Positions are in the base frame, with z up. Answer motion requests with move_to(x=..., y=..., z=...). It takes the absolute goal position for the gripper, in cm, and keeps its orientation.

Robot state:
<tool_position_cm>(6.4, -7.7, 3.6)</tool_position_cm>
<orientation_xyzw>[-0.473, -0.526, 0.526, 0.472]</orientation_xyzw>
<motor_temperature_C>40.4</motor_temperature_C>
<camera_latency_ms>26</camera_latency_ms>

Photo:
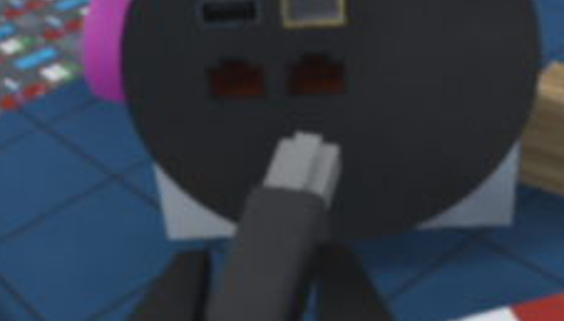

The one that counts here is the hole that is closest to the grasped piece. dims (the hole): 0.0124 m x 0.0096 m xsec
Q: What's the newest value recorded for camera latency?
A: 26 ms
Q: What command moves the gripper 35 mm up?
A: move_to(x=6.4, y=-7.7, z=7.1)
